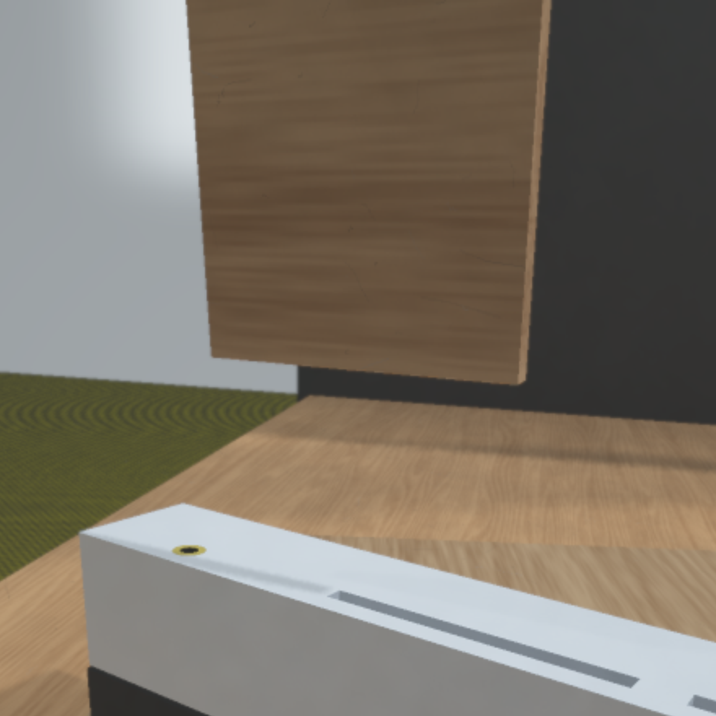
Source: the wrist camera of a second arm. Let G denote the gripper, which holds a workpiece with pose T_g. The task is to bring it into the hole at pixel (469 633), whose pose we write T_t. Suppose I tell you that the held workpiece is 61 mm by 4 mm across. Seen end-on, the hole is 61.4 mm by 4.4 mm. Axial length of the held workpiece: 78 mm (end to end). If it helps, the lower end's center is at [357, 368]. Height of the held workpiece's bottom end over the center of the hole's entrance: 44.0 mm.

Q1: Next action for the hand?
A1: Swing the workpiece's upper end 2° right and 3° to the far side, pivoting on its lower end. Twist it 8° clockwise, as seen from its upper end. Move the workpiece 2.30 cm right and 1.42 cm to the near side. Then push it straight in.
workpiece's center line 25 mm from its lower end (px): [356, 217]
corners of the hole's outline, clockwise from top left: [326, 596], [339, 590], [640, 678], [631, 688]
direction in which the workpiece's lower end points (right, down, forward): [0.00, 0.92, 0.40]
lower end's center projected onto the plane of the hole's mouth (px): [349, 597]
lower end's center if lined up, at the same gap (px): [491, 387]
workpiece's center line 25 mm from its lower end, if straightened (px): [362, 217]
